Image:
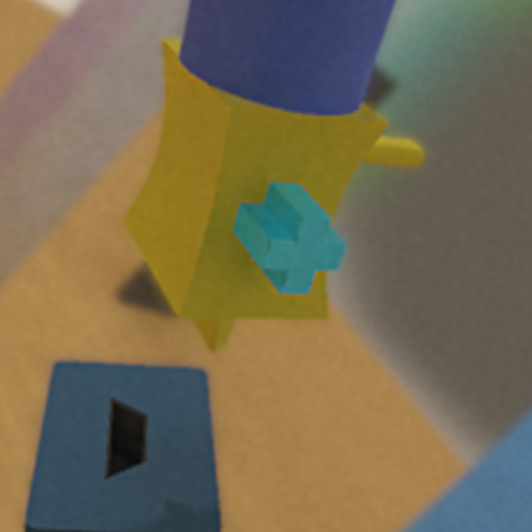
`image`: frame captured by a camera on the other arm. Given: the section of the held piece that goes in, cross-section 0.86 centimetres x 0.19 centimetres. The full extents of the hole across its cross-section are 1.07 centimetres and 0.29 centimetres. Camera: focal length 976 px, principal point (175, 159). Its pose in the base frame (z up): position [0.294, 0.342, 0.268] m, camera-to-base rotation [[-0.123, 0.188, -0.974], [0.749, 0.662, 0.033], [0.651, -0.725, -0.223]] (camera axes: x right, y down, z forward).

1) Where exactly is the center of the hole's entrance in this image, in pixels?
(127, 436)
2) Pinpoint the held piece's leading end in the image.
(204, 325)
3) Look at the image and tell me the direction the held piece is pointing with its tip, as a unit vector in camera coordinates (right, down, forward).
[-0.21, 0.91, 0.36]
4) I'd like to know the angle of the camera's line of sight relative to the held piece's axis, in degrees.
60°
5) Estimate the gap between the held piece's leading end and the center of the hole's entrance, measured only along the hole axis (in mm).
12 mm
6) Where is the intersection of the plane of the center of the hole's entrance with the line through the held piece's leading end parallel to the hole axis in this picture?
(193, 444)
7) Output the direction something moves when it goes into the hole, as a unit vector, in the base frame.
[-0.15, 0.58, -0.80]
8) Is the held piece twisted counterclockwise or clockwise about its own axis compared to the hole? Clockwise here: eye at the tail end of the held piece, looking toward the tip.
counterclockwise
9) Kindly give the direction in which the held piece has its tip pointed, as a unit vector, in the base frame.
[-0.15, 0.46, -0.88]
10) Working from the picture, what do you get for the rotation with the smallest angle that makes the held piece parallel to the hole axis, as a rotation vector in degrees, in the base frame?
[8, 1, -1]
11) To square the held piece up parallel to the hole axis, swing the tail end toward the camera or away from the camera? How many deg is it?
away, 1°
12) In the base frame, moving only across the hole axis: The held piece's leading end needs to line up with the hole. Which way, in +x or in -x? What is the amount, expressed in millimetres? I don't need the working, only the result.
0 mm
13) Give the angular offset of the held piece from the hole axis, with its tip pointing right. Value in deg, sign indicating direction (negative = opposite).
-8
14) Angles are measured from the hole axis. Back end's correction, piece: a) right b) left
b
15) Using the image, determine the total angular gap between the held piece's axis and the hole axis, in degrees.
8°
